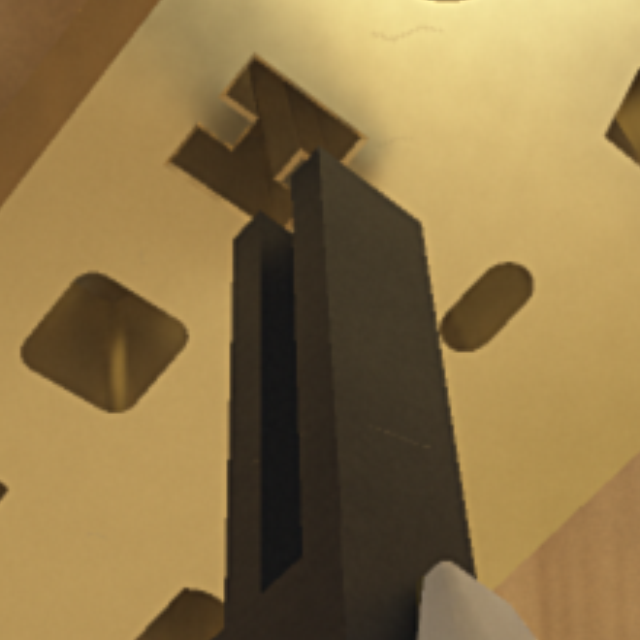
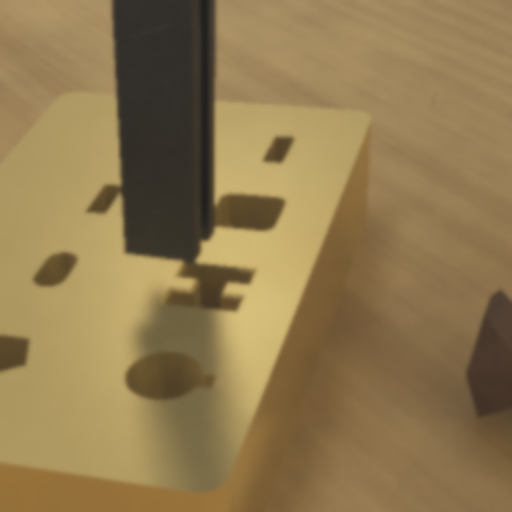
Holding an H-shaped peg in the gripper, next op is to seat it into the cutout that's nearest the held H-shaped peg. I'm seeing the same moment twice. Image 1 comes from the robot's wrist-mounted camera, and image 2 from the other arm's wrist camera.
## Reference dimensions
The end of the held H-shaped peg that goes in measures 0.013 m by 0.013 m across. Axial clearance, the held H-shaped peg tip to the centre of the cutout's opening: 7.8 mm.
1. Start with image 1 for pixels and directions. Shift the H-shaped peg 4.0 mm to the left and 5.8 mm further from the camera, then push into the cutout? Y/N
No. That move goes the wrong way. Swing the H-shaped peg's tail end 6° to the right and 2° nearer to the camera, pivoting on its leading end. Move the H-shaped peg 4.0 mm to the left and 5.8 mm nearer to the camera. Then push it straight in.
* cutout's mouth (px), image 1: (267, 151)
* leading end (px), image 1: (327, 230)
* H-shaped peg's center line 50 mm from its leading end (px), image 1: (350, 591)
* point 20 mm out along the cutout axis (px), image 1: (287, 248)
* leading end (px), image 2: (170, 243)
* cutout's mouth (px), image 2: (209, 285)
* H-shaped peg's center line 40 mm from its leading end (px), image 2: (164, 8)
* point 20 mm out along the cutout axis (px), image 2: (202, 185)
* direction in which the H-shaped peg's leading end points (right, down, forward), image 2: [0.00, 0.79, 0.62]
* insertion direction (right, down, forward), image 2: [0.06, 0.73, 0.68]
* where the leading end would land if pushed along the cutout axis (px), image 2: (173, 280)
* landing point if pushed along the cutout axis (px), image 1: (318, 194)
